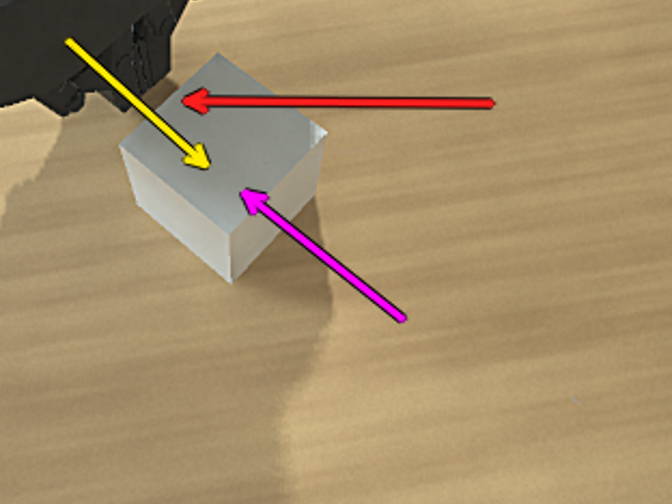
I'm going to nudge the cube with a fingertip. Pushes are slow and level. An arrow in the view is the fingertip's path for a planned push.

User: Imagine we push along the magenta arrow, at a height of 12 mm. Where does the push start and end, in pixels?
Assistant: From (402, 318) to (245, 193)

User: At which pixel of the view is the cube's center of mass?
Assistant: (224, 171)

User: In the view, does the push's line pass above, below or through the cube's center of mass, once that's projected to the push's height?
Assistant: Through it

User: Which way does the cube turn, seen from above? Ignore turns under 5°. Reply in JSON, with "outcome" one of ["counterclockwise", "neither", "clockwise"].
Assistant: {"outcome": "neither"}
